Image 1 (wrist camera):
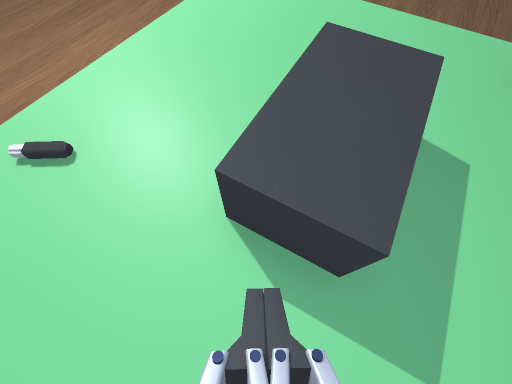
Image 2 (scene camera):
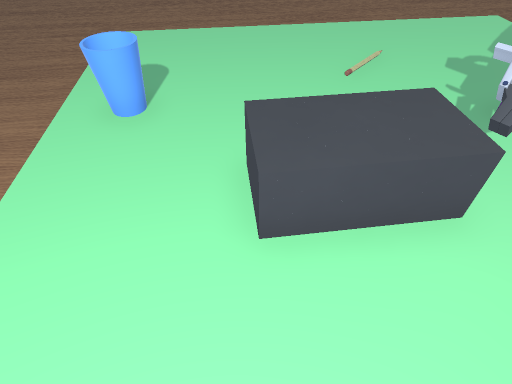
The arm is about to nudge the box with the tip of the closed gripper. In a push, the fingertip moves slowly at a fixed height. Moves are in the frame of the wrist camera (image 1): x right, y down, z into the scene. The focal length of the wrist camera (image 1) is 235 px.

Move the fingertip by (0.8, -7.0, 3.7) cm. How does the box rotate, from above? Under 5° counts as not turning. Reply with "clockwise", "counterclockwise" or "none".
clockwise
